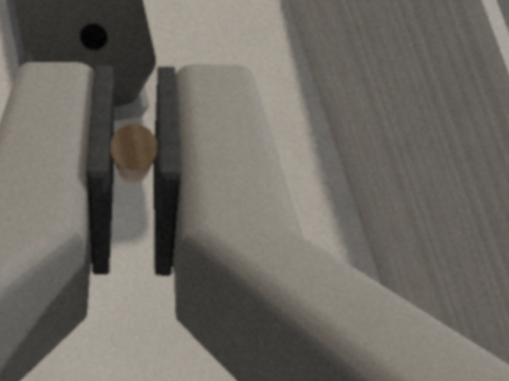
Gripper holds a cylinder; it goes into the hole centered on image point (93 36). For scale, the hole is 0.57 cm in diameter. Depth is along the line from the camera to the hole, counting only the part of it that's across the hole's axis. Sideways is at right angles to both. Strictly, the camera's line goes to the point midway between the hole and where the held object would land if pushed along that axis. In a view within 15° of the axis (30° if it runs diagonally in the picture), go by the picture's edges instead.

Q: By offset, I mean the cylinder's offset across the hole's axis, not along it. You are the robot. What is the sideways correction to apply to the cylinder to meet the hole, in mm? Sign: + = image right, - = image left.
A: -16.2 mm

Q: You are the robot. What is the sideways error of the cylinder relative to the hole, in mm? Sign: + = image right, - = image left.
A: +16.2 mm

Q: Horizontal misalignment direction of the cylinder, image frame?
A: right

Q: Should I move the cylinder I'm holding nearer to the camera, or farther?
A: I should move it farther.

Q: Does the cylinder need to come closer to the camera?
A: No.

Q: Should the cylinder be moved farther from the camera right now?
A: Yes

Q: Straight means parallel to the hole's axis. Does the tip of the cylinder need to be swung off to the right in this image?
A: No.

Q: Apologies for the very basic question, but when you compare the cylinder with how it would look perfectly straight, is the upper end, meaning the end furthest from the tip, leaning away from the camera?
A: No

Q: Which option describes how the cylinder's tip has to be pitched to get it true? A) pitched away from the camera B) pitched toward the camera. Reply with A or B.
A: B

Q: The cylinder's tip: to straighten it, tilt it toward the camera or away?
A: Toward, by 9°.
